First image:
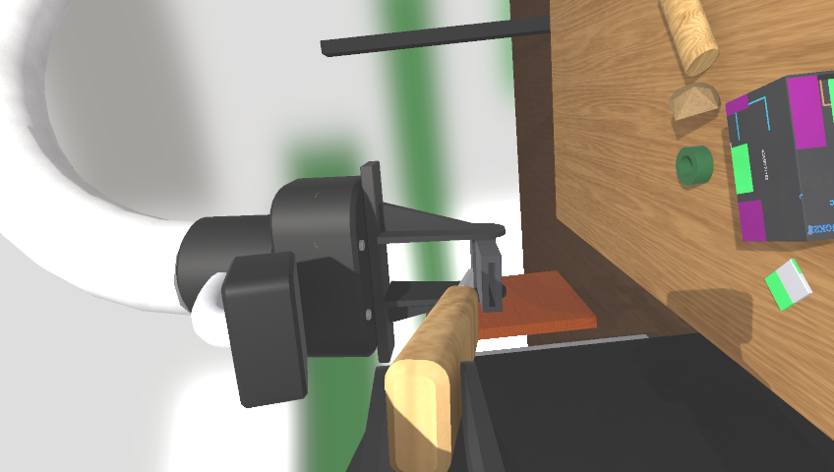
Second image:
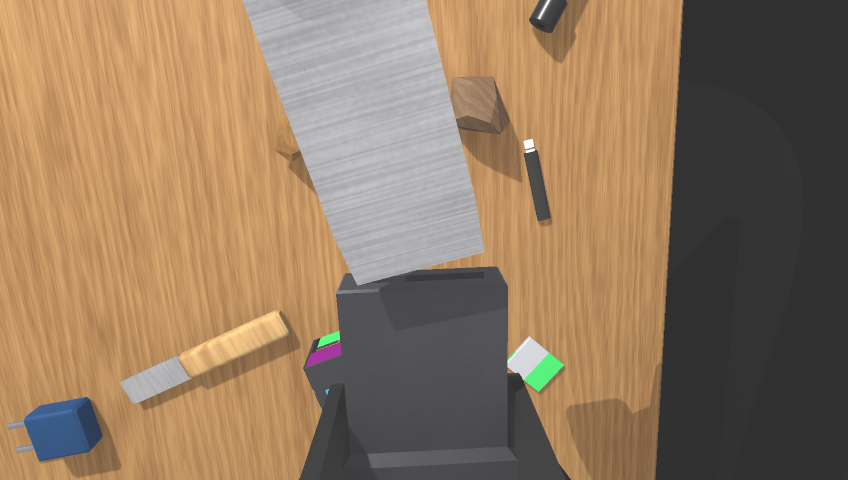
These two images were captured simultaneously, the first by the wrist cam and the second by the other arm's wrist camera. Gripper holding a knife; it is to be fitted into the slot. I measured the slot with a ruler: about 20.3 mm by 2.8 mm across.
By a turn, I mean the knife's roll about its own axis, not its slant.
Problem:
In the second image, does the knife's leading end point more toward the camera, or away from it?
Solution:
away
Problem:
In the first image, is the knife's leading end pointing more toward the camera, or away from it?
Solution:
away
